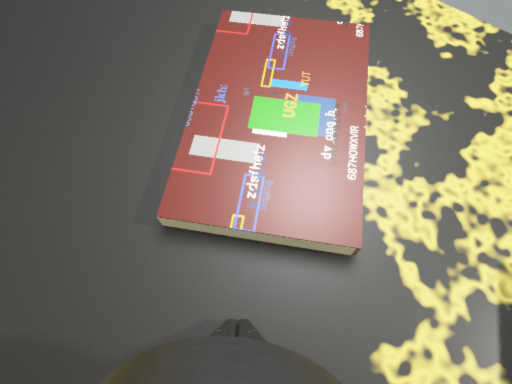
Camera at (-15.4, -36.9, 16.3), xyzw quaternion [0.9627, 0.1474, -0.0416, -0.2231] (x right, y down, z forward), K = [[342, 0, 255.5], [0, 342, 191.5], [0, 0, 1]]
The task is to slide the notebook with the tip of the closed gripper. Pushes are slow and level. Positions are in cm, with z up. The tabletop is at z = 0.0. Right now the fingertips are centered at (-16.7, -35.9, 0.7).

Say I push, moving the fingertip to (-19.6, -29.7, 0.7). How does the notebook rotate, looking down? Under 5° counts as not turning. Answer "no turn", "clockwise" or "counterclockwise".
clockwise

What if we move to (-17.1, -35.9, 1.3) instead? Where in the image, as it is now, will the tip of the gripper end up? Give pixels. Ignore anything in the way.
(227, 319)

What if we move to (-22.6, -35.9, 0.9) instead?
(114, 282)
